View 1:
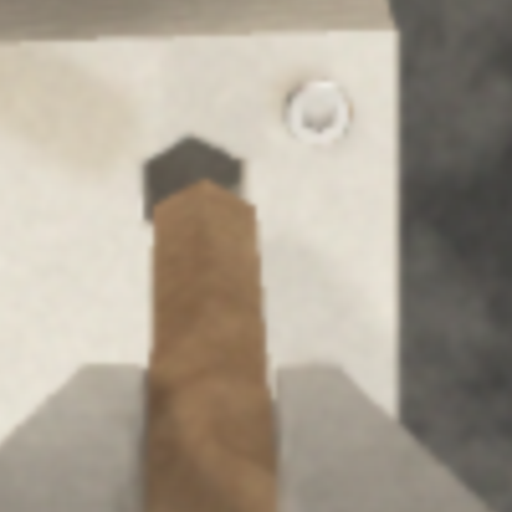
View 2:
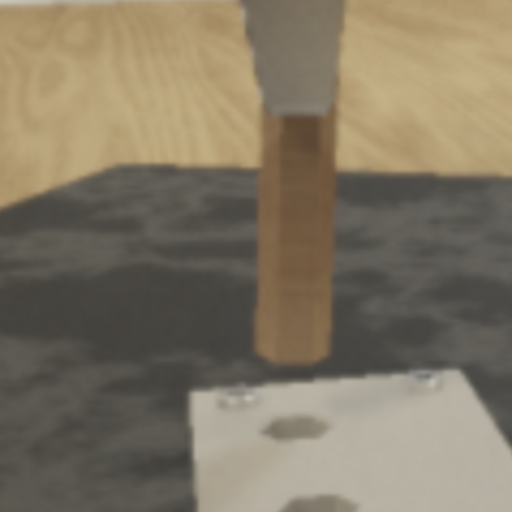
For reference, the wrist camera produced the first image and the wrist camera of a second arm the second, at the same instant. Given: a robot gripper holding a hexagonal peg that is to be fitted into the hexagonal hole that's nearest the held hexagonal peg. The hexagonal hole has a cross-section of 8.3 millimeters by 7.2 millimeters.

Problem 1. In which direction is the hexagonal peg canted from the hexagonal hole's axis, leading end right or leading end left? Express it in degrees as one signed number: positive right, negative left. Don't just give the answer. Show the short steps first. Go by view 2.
Leading end at [293, 353]
20 mm back along its center line: [297, 170]
If it were straight, that would be at [281, 171]
The difference has a component of 16.7 px right
At about 9.63 px/mm, that's 16.7 / 9.63 = 1.7 mm
Its back end leans asin(1.7 / 20) = 5° that way, so its leading end points left
=> -5

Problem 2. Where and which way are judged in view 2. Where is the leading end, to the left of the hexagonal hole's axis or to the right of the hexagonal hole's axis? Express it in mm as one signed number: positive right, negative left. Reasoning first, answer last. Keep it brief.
Leading end at [293, 353], hexagonal hole at [295, 426]
Gap along the axis ≈ 8.2 mm
Pushed straight in, it lands at [297, 423]
Its miss has a component of 1.9 px right
Scale that way ≈ 9.02 px/mm
Offset = 1.9 / 9.02 = 0.2 mm
=> 0.2

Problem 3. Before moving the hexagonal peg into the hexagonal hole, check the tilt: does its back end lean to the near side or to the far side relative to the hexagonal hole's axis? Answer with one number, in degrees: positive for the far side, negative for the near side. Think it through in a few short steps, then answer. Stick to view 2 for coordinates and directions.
If it were straight, the hexagonal peg would be seen about 72° from end-on
It's seen about 73° from end-on
Its back end leans 73 - 72 = 1° to the far side, so its leading end points to the near side
=> 1

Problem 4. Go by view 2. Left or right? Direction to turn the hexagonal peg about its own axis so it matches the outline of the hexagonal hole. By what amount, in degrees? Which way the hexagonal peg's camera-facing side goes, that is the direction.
Right, 2°
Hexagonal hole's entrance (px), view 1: [192, 192]
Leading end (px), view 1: [204, 233]
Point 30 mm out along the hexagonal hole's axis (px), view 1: [187, 349]
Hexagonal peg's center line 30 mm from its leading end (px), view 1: [210, 450]
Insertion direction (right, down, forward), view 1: [0.01, -0.37, 0.93]
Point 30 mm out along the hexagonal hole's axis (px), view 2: [278, 155]
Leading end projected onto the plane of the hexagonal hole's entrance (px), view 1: [205, 195]

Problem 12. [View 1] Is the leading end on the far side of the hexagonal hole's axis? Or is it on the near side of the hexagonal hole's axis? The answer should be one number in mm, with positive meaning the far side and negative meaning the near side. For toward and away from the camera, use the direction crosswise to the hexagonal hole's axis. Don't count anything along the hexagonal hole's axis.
0.2

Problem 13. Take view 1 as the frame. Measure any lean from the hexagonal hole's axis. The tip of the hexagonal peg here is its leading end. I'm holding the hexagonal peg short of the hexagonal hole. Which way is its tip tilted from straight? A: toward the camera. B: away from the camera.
A
